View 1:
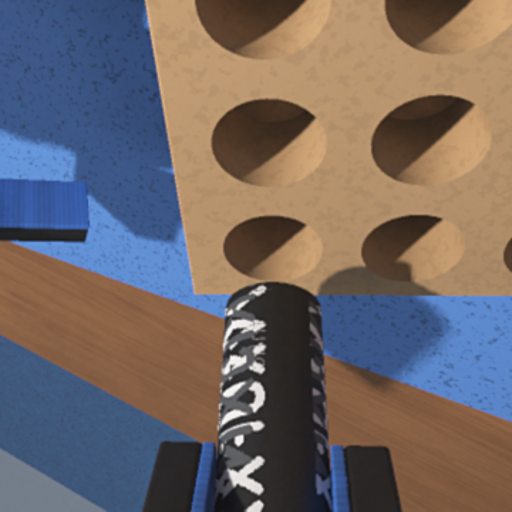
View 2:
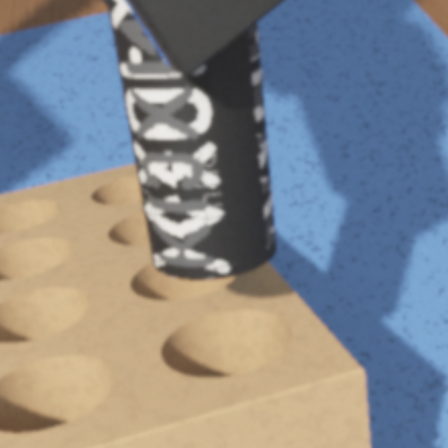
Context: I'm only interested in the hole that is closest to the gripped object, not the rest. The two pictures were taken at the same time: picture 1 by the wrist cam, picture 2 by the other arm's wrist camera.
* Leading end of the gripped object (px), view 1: [273, 308]
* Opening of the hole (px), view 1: [272, 250]
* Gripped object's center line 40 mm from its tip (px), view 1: [272, 496]
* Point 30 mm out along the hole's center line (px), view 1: [270, 360]
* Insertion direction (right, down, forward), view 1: [0.06, -0.68, 0.73]
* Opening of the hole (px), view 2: [226, 341]
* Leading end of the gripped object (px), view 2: [215, 256]
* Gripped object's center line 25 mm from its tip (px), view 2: [195, 102]
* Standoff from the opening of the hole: 16.3 mm
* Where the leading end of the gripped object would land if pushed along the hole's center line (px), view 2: [229, 339]
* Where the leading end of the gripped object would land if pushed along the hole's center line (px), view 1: [274, 252]
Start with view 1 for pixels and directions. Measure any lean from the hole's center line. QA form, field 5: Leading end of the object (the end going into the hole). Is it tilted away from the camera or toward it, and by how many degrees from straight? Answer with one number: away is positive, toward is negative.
-2.7°
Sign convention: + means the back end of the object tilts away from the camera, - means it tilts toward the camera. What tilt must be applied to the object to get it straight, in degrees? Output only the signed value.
-2.7
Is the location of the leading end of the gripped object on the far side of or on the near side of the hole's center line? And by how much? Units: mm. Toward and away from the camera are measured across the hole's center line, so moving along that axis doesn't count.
Far side, 0.8 mm
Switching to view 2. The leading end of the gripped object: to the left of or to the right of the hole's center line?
Right
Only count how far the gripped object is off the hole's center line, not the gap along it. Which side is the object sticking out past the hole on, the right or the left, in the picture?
right
